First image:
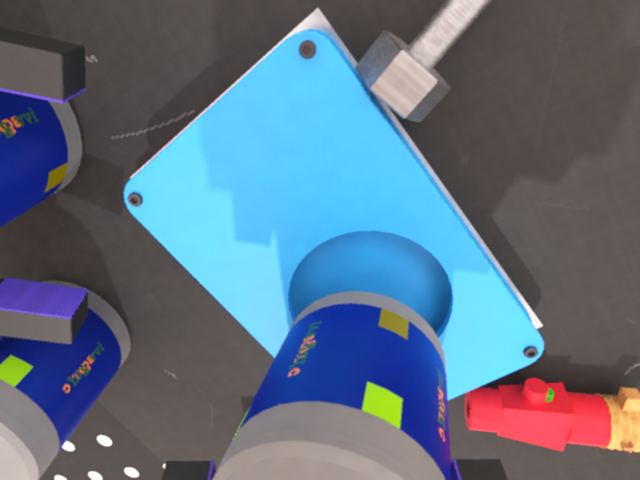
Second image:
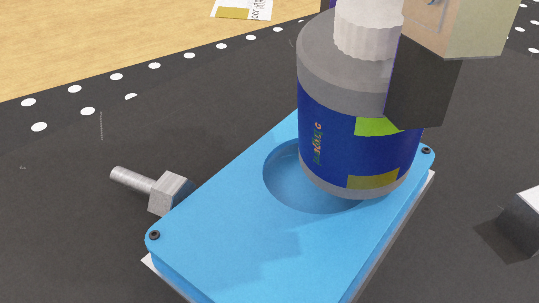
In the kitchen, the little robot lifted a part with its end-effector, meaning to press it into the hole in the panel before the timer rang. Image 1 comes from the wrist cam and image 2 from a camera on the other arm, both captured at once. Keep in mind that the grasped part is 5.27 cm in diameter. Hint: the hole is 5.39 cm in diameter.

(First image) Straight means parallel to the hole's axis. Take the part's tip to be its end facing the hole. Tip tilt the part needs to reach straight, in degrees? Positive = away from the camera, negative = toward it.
-5°

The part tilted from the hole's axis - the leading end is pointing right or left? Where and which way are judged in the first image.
right

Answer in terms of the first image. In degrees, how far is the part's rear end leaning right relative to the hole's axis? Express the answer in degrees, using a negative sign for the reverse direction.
-7

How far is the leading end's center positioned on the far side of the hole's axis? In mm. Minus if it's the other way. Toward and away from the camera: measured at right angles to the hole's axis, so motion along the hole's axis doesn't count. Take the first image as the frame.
17.3

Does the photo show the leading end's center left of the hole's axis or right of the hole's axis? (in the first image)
left

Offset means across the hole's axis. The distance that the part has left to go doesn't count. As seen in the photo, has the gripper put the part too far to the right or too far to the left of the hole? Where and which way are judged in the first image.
It has put it too far to the left.
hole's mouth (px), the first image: (368, 304)
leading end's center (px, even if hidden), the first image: (363, 358)
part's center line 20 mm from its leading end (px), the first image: (354, 399)
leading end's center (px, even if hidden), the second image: (353, 155)
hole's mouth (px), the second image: (317, 170)
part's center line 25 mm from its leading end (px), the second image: (359, 119)
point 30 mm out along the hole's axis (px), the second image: (322, 121)
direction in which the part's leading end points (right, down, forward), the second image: [0.07, 0.64, 0.77]
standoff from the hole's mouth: 6.8 mm
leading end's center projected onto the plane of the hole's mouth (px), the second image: (351, 165)
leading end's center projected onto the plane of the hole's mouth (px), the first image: (363, 345)

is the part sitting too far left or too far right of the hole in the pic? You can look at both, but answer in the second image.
too far right

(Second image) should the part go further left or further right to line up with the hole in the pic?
further left
